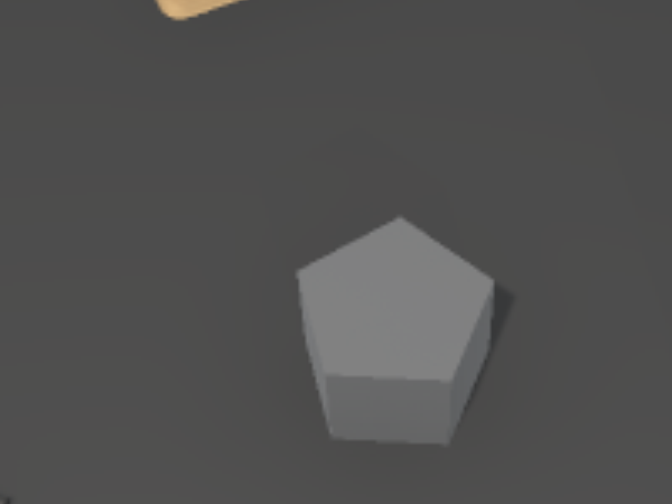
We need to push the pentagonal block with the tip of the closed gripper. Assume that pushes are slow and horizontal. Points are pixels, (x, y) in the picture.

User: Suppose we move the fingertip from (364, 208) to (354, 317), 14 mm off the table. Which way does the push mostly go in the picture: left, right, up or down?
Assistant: down

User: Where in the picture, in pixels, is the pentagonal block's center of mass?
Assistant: (394, 338)

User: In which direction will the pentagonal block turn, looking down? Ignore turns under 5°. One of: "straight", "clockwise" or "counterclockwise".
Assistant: counterclockwise
